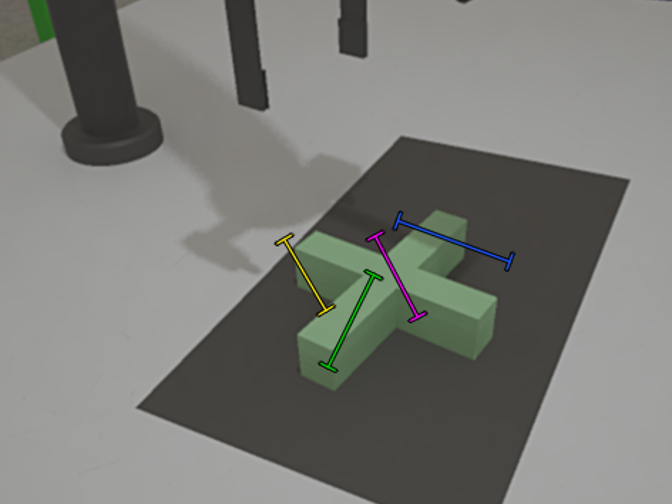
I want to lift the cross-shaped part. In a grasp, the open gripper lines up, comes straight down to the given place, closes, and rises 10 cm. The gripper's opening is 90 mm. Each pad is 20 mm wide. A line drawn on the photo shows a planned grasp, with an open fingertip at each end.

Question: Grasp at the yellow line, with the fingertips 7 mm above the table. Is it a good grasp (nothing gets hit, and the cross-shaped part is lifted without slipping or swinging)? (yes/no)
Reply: no
